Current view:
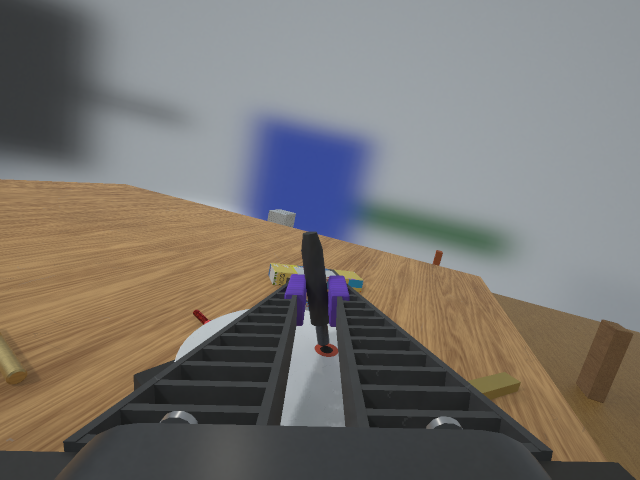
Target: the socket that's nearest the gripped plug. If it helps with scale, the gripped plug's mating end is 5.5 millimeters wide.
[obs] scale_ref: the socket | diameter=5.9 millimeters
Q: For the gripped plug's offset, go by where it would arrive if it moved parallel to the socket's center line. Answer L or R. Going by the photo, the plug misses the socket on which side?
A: L
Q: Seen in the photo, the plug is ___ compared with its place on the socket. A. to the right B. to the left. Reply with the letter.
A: B
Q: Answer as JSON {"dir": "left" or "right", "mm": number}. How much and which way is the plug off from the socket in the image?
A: {"dir": "left", "mm": 1.6}
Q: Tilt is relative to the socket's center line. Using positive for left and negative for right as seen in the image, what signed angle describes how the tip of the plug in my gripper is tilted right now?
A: -14.9°
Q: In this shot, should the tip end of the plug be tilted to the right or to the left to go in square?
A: It should be tilted to the left.
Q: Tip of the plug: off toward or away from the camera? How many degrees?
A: Toward, 1.6°
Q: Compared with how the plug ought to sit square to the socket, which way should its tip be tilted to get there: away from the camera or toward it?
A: Away from the camera
